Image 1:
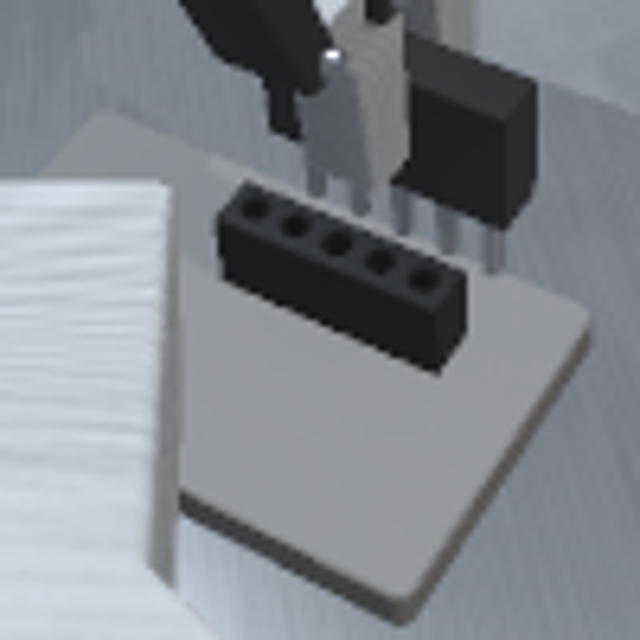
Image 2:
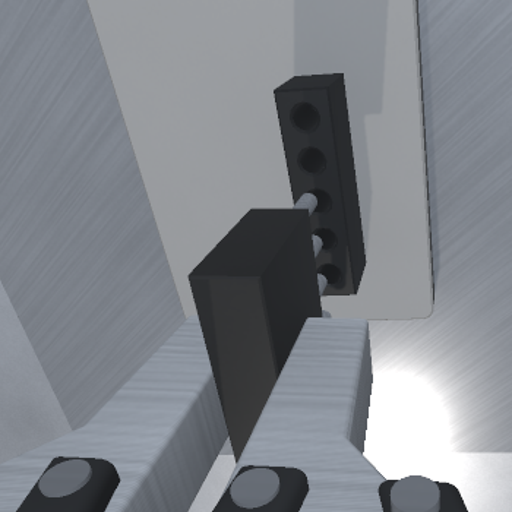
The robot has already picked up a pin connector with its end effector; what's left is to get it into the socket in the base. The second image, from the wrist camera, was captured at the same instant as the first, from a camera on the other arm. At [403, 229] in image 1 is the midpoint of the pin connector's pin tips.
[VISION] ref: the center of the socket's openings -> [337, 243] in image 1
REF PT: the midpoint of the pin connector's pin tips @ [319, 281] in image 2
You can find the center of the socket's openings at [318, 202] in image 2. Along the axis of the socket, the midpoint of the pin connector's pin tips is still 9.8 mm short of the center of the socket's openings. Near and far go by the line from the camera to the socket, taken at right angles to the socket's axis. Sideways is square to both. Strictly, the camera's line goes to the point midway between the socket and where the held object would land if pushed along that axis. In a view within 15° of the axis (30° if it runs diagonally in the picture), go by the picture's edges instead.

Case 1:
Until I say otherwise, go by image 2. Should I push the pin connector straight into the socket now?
No. Turn the pin connector 2° anticlockwise, as seen from its rear end. Move the pin connector 6.9 mm to the left and 10.3 mm nearer to the camera. Then guide it straight in.

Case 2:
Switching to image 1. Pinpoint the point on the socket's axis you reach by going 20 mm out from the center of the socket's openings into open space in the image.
[331, 157]

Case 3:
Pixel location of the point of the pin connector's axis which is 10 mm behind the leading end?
[400, 186]

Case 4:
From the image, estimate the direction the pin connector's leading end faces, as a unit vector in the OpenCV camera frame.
[0.12, 0.66, 0.74]

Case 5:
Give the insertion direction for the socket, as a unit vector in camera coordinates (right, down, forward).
[0.11, 0.68, 0.72]

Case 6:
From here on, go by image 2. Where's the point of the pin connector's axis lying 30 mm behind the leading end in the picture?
[273, 372]

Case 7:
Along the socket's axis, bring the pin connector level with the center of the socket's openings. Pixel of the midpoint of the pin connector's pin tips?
[328, 259]

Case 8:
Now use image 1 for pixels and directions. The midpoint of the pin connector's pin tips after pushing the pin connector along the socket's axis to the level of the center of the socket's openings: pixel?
[404, 269]
